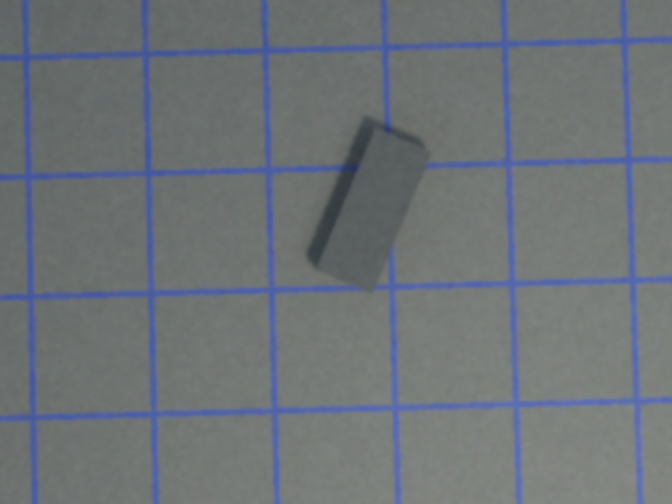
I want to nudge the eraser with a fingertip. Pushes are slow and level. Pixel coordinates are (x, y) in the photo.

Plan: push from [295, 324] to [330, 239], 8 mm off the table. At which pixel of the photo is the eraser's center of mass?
[373, 212]

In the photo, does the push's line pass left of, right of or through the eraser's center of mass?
Left of it

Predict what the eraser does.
It slides, and turns clockwise by about 10° (seen from above).
